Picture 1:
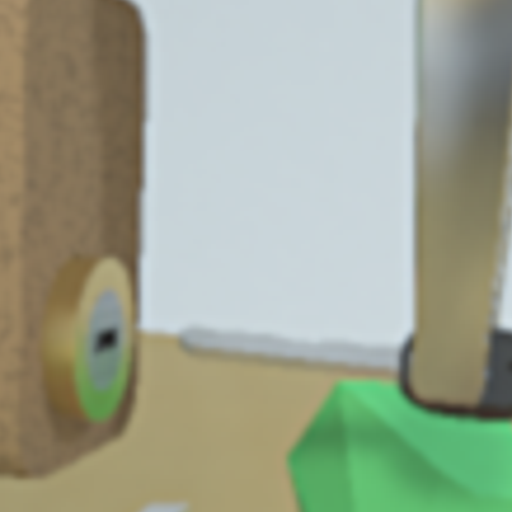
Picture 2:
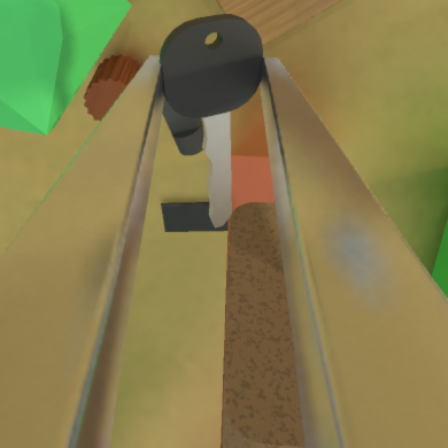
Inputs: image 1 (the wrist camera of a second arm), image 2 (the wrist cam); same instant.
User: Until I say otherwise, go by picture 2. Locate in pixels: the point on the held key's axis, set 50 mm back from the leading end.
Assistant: (211, 48)

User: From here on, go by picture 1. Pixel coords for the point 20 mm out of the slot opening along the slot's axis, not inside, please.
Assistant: (257, 356)

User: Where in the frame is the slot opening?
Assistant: (105, 340)

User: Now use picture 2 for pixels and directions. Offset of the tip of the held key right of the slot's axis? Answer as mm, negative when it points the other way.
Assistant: -28.5

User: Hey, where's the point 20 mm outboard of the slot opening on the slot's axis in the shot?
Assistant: (339, 177)

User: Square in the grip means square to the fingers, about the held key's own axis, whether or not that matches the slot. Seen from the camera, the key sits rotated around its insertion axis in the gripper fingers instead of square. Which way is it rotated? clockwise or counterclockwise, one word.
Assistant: counterclockwise

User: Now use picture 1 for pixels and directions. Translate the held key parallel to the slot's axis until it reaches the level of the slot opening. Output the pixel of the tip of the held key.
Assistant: (172, 336)

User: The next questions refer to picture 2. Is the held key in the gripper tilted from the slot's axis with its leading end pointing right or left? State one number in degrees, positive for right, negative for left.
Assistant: 3

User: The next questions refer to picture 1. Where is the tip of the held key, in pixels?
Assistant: (179, 337)

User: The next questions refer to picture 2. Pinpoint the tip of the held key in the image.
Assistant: (217, 223)

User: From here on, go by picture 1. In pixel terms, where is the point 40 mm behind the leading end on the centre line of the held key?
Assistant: (439, 366)

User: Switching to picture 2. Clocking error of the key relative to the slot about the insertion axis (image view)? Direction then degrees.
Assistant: CCW 24 deg

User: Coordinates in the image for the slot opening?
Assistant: (330, 241)

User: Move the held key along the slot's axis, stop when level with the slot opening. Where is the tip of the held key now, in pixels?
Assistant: (217, 227)
